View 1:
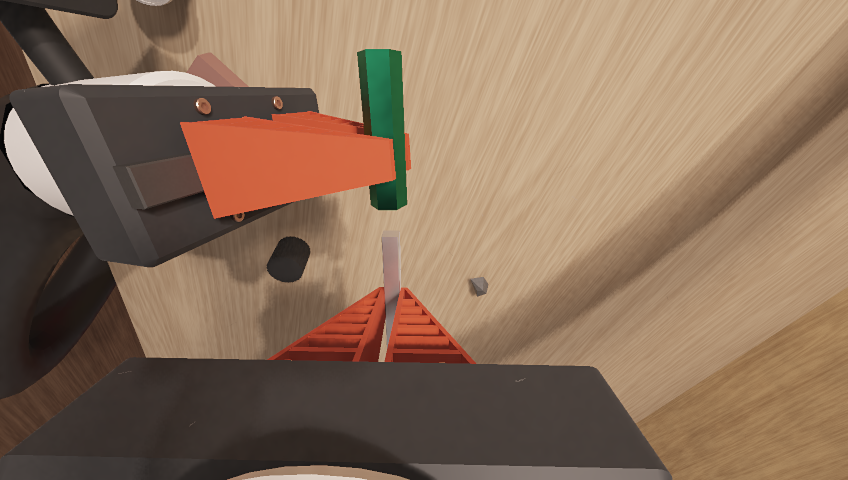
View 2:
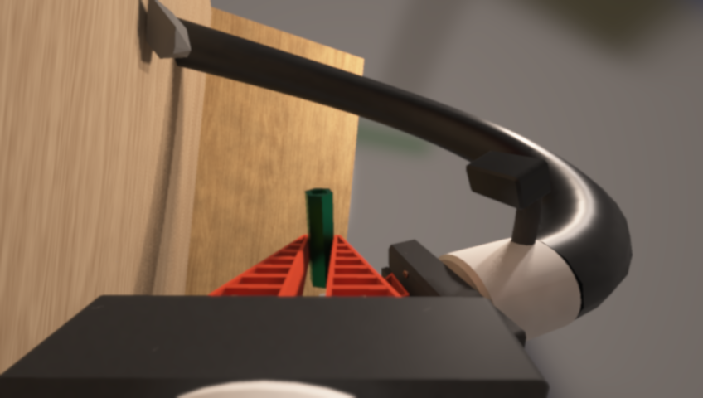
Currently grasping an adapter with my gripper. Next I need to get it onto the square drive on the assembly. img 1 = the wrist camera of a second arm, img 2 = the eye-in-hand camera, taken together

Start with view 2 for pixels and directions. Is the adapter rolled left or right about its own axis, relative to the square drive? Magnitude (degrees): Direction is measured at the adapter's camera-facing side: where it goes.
2° right
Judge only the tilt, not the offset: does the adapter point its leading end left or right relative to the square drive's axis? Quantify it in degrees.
0°
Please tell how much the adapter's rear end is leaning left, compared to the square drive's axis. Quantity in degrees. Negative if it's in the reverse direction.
0
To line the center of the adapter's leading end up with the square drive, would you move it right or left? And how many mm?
1 mm right
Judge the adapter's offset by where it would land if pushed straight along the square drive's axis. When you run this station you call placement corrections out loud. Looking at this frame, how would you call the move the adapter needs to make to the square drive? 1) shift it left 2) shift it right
2
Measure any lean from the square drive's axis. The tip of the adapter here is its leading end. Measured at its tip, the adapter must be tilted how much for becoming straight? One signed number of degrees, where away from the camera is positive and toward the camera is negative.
-2°
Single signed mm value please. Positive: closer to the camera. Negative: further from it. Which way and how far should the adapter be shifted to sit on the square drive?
-1
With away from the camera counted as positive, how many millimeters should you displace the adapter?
1 mm
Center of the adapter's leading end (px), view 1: (389, 205)
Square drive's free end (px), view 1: (390, 233)
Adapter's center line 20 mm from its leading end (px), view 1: (385, 148)
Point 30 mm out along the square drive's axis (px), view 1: (388, 150)
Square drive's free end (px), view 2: (325, 297)
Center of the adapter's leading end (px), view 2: (322, 281)
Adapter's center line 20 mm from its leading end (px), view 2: (321, 246)
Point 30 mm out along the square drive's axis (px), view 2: (323, 246)
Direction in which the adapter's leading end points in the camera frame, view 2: [0.00, 0.94, 0.34]
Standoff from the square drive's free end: 10 mm
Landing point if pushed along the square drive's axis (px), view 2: (323, 298)
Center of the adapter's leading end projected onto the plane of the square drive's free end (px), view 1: (390, 232)
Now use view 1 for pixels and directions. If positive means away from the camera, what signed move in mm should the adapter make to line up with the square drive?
-1 mm
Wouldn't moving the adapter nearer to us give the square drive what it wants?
Yes
